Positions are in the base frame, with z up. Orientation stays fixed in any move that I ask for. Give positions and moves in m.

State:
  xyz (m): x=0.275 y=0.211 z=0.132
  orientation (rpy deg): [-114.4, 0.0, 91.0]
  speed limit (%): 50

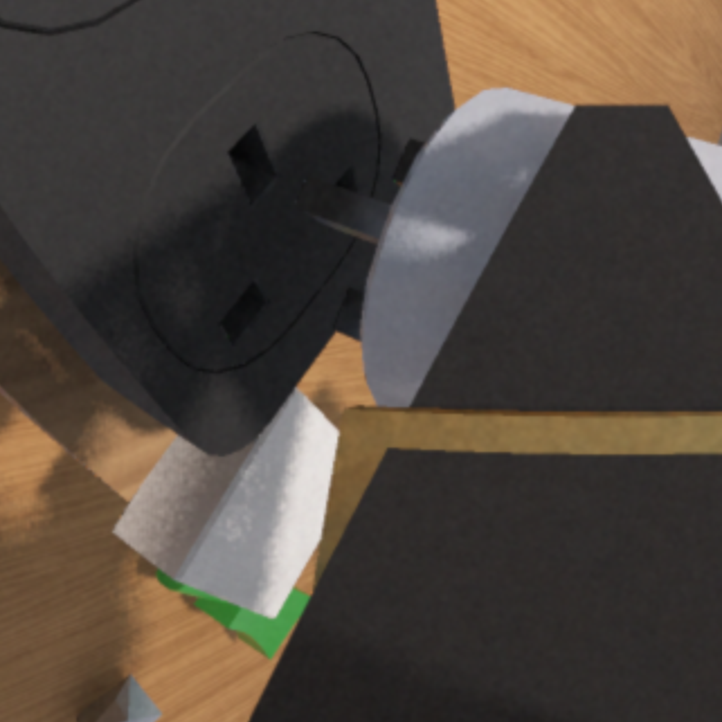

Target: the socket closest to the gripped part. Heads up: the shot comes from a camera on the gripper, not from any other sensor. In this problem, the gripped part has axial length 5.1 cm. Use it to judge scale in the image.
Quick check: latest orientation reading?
[-114.4, 0.0, 91.0]
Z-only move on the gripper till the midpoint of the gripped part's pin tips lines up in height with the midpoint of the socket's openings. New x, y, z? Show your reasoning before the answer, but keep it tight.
Now at x=0.275 y=0.211 z=0.132
Move by x=0.000 y=0.000 z=-0.007
x: 0.275 + 0.000 = 0.275
y: 0.211 + 0.000 = 0.211
z: 0.132 - 0.007 = 0.125
Answer: x=0.275 y=0.211 z=0.125
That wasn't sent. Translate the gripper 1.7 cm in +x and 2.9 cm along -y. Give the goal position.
x=0.292 y=0.182 z=0.132
